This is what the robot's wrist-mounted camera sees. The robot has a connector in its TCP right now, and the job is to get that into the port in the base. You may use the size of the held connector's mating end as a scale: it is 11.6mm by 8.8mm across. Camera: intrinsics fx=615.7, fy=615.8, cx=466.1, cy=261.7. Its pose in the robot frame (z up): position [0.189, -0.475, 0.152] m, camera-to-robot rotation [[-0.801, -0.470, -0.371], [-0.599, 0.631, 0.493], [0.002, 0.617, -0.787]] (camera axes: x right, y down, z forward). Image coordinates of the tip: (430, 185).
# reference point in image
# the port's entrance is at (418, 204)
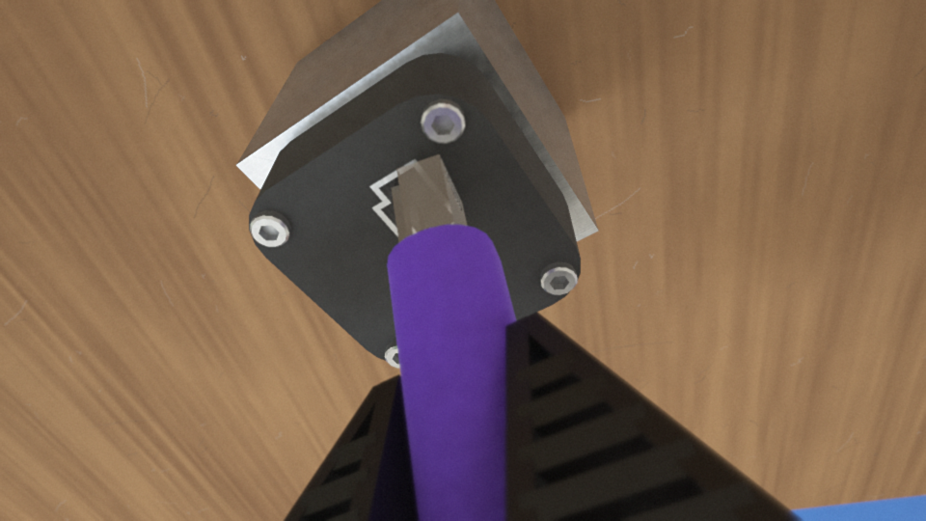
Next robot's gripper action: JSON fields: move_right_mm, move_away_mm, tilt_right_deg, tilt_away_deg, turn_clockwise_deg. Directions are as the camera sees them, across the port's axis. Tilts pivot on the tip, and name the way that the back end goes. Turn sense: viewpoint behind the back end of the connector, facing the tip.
{"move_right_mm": -1.6, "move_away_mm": 5.1, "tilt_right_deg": -12, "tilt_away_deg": -15, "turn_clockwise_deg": -16}
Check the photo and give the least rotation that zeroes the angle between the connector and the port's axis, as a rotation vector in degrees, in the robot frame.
[7, 18, 0]
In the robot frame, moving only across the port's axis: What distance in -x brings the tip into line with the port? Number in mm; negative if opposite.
1.1
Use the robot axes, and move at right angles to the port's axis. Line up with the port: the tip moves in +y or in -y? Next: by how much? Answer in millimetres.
5.2 mm +y
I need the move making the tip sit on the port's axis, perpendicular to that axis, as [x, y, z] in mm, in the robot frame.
[-1.1, 5.2, 0.0]
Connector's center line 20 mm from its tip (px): (451, 293)
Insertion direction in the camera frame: [0.00, -0.62, 0.79]
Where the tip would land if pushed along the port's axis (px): (431, 178)
